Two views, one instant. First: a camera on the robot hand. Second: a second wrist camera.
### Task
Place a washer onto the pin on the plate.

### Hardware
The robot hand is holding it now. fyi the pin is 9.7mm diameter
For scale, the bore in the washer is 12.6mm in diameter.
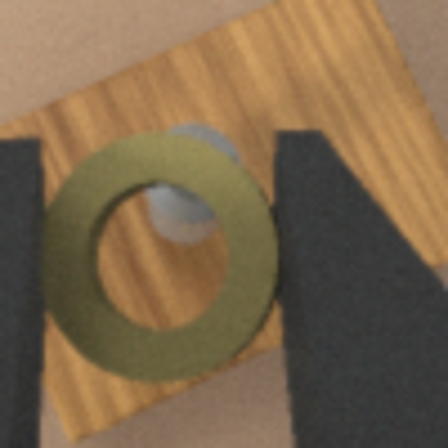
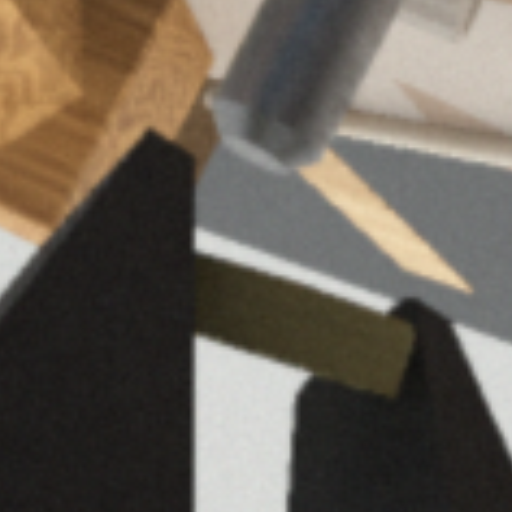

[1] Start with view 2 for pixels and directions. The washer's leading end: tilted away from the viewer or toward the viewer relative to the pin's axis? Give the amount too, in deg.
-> Toward, 4°
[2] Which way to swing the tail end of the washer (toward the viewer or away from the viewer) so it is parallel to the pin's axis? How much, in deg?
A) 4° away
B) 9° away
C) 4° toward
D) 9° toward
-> C
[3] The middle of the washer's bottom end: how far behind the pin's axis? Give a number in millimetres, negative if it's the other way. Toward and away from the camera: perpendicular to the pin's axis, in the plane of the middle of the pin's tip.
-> -6.6
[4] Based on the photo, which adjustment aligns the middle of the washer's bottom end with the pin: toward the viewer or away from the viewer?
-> Away
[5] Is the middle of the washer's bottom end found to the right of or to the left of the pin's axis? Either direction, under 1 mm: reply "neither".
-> Right
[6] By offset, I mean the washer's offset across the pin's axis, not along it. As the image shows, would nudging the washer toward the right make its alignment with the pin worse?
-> Yes
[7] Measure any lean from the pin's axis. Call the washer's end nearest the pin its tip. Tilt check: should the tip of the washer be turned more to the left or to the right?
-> right
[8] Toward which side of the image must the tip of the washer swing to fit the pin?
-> Right
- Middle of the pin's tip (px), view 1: [193, 170]
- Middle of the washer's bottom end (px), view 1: [166, 257]
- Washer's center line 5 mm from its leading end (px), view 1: [156, 255]
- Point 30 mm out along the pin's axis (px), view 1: [200, 135]
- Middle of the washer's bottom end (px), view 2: [276, 285]
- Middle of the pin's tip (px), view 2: [253, 154]
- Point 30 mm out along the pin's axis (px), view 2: [71, 506]
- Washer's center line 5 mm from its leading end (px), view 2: [255, 351]
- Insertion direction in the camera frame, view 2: [0.45, -0.89, 0.09]
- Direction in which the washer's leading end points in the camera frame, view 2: [0.30, -0.95, 0.01]
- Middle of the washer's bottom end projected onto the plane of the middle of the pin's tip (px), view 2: [332, 174]
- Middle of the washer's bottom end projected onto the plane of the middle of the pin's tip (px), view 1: [166, 260]
